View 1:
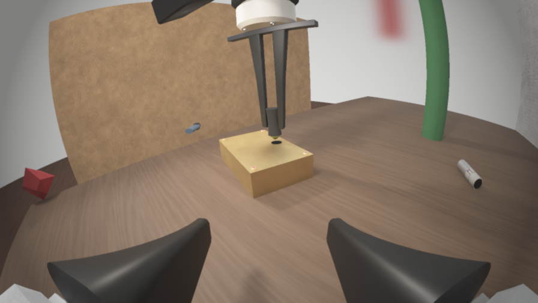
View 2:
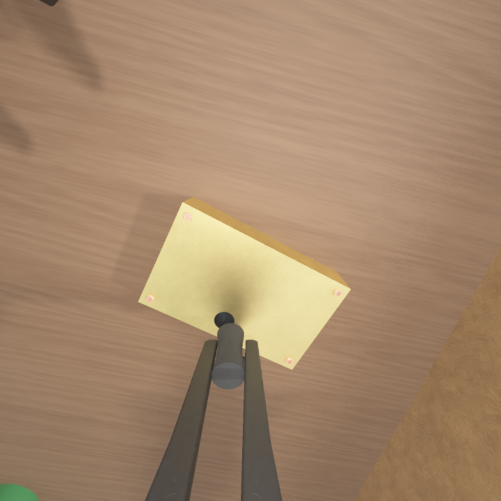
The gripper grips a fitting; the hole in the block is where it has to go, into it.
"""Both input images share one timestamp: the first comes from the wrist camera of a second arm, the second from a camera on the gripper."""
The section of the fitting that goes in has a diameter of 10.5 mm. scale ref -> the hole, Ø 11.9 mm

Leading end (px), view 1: (275, 138)
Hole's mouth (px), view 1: (276, 142)
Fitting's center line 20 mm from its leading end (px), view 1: (273, 121)
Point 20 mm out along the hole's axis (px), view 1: (275, 125)
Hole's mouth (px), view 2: (224, 320)
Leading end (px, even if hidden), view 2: (231, 329)
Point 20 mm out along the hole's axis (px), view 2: (220, 342)
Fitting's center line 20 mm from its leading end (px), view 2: (229, 352)
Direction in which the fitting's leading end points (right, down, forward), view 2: [-0.04, -0.32, 0.95]
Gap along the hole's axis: 0.24 cm
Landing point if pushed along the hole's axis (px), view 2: (231, 326)
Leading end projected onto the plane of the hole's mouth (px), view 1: (275, 140)
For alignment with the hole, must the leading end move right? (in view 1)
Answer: Yes
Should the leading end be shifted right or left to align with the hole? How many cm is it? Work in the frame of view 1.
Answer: 0.12 cm right
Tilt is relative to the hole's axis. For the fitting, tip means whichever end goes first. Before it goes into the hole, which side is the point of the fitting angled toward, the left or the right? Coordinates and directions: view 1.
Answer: It's angled toward the right.
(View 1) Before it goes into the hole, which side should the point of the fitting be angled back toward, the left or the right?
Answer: It should be angled back toward the left.
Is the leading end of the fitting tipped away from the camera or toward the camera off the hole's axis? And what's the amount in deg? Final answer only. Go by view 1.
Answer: 1.4° toward
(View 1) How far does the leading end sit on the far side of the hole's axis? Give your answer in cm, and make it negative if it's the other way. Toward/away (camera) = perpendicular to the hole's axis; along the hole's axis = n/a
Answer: 0.58
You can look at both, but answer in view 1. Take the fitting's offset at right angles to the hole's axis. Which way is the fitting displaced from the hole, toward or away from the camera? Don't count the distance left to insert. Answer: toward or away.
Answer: away
